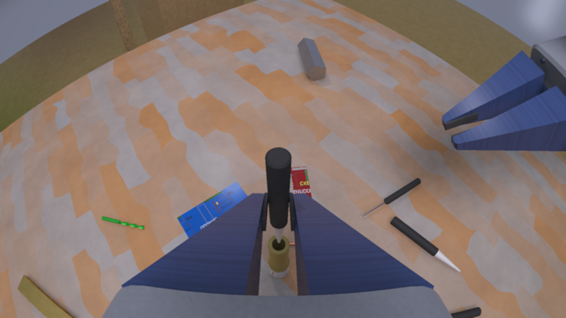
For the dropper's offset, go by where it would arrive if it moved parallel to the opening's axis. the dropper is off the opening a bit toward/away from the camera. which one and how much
toward, 1.6 mm

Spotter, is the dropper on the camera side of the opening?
Yes
